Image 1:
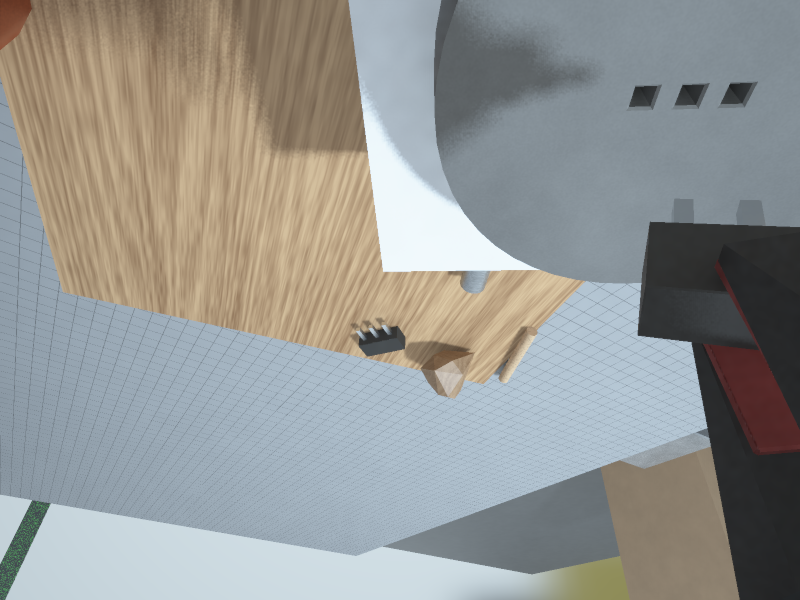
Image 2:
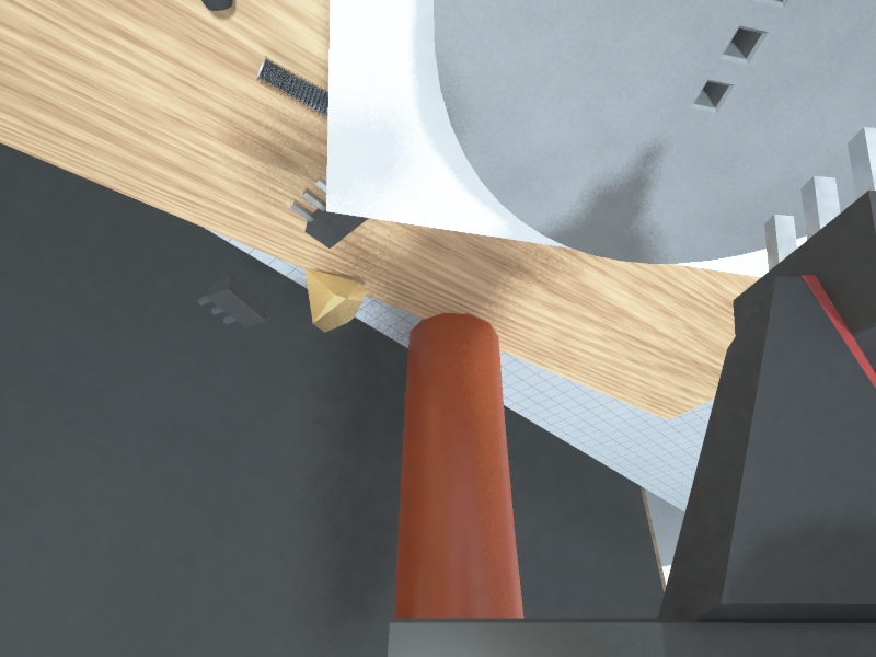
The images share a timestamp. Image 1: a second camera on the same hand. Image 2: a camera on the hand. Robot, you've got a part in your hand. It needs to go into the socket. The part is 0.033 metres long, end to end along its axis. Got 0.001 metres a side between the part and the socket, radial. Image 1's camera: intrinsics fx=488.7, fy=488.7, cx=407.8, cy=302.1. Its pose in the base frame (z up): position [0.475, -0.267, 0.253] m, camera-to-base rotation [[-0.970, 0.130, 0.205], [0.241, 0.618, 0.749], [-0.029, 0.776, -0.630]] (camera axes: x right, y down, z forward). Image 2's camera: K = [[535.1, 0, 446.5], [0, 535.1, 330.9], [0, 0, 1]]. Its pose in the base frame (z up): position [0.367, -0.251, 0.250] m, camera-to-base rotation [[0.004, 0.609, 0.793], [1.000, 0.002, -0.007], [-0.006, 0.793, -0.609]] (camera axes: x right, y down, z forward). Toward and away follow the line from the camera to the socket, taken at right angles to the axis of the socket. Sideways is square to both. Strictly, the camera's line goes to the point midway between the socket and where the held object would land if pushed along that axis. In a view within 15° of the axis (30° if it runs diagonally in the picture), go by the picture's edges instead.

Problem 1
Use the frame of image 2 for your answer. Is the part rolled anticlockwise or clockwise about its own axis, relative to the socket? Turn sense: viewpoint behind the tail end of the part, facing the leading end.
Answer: Anticlockwise
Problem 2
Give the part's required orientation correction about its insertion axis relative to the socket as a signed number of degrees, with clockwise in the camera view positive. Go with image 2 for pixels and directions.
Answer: 10.7°
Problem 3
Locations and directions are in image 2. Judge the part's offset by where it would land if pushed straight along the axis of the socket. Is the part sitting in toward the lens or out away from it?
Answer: out
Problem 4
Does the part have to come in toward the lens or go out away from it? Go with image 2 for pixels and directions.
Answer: in
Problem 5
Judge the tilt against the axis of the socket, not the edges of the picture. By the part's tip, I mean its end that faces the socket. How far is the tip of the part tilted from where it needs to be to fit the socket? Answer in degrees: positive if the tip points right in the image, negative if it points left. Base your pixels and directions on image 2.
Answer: +17.7°
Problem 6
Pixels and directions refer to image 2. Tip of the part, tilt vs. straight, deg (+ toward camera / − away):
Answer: 6.8°
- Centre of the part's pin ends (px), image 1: [748, 207]
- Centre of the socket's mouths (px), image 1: [690, 96]
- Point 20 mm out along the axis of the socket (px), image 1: [718, 139]
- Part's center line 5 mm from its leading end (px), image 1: [750, 221]
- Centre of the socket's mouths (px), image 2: [743, 45]
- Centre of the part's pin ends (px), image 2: [817, 183]
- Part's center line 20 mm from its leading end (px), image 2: [831, 287]
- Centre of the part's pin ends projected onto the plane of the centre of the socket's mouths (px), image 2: [734, 58]
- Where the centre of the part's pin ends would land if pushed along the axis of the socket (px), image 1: [678, 96]
